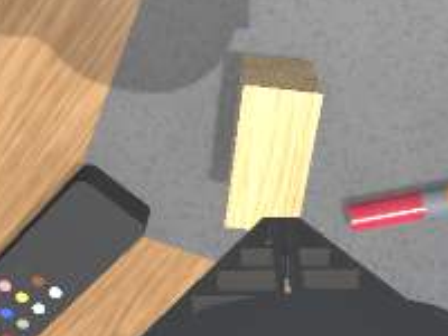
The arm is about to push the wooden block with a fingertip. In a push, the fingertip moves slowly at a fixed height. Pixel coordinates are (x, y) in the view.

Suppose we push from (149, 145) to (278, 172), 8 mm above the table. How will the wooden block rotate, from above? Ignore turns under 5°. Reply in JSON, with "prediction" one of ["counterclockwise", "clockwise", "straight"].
{"prediction": "counterclockwise"}

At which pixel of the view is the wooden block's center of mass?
(269, 142)
